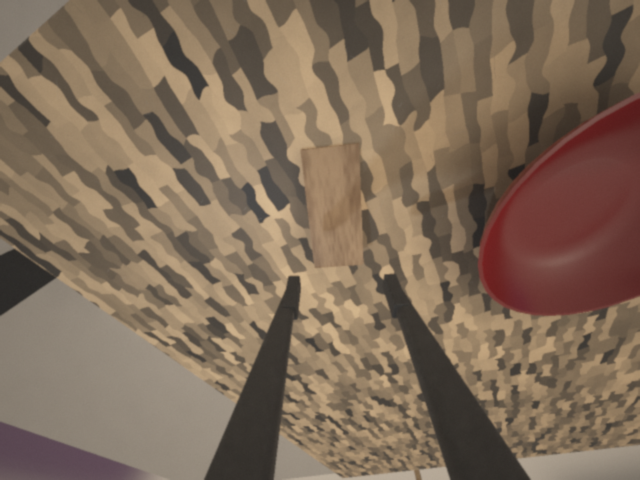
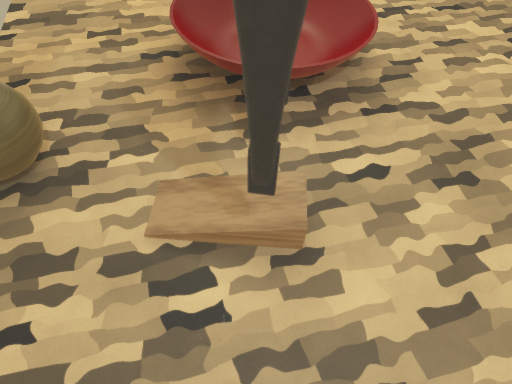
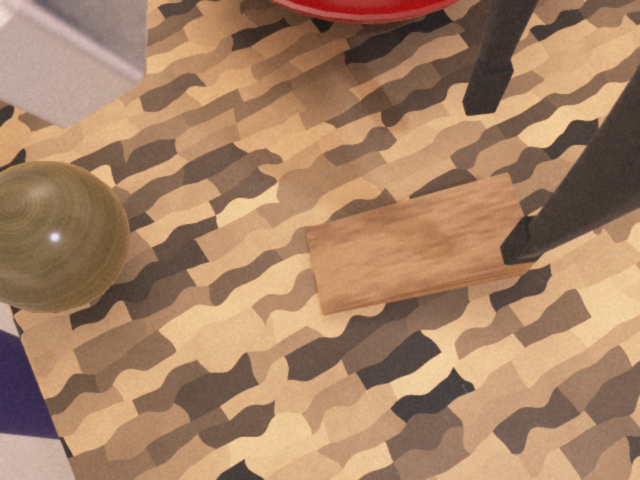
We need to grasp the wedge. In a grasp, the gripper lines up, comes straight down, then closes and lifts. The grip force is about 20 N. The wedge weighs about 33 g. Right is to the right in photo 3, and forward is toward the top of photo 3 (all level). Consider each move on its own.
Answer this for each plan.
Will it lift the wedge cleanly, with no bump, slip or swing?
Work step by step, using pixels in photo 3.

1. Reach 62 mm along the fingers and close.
Open fingertips: (450, 186) and (475, 292)
Their height above the table: 6 mm
Way in: clear.
The fingers overlap it by 13 mm from their tips.
Width at the pads: 43 mm
Once gripped, the pads press on it head-on.
Weight: about 33 g
Center of mass: (440, 241), 11 mm horizontally from the middle of where it's gripped
The pads can hold that.
Answer: Yes

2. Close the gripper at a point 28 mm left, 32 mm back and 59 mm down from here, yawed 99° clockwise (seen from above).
Open fingertips: (346, 300) and (467, 302)
Their height above the table: 10 mm
Way in: clear.
The fingers overlap it by 2 mm from their tips.
They meet a corner or a slope.
That's too steep for friction to hold.
Answer: No

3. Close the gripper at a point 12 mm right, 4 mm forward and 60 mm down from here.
Open fingertips: (474, 177) and (501, 282)
Their height above the table: 9 mm
Way in: clear.
The fingers overlap it by 14 mm from their tips.
Width at the pads: 43 mm
Once gripped, the pads press on it about 5° from head-on.
Weight: about 33 g
Center of mass: (440, 241), 24 mm horizontally from the middle of where it's gripped
The pads can hold that.
Answer: Yes

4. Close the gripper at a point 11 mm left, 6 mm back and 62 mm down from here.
Open fingertips: (429, 196) and (452, 303)
Their height above the table: 6 mm
Way in: clear.
The fingers overlap it by 11 mm from their tips.
Width at the pads: 43 mm
Once gripped, the pads press on it head-on.
Weight: about 33 g
Center of mass: (440, 241), 0 mm horizontally from the middle of where it's gripped
The pads can hold that.
Answer: Yes

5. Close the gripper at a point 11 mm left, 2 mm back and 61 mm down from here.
Open fingertips: (429, 189) and (452, 296)
Their height above the table: 8 mm
Way in: clear.
The fingers overlap it by 9 mm from their tips.
Width at the pads: 43 mm
Once gripped, the pads press on it head-on.
Weight: about 33 g
Center of mass: (440, 241), 1 mm horizontally from the middle of where it's gripped
The pads can hold that.
Answer: Yes
